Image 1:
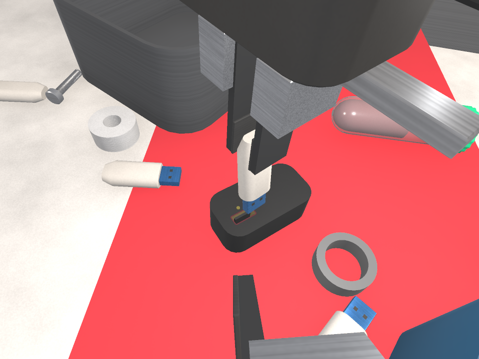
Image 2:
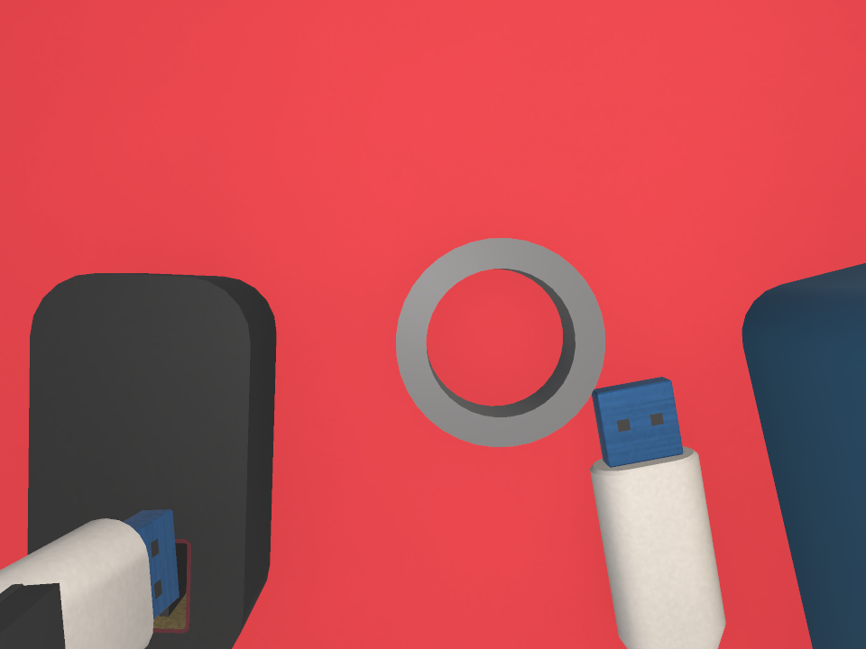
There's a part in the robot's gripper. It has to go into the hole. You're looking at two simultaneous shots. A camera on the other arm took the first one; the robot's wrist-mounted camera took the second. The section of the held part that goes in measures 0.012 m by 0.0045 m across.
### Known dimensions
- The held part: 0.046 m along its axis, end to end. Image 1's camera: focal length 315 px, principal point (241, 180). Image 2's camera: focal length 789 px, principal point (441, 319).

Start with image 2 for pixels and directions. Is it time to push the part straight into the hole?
Not yet. Tilt the part's tail end 8° right, pivoting on its tip. Twist it 6° clockwise, as seen from its tail end. Shift the part 6.1 mm down in the image. Then guide it straight in.
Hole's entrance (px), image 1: (243, 215)
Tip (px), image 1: (254, 206)
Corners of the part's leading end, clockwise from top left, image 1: (242, 209), (259, 197), (265, 202), (248, 214)
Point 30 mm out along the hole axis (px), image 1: (248, 181)
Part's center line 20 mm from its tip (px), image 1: (254, 179)
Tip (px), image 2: (160, 553)
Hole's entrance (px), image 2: (169, 585)
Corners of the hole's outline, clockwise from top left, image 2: (152, 542), (187, 543), (185, 629), (150, 628)
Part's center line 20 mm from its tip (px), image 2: (74, 616)
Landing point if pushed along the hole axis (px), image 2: (170, 542)
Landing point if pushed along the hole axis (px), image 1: (253, 210)
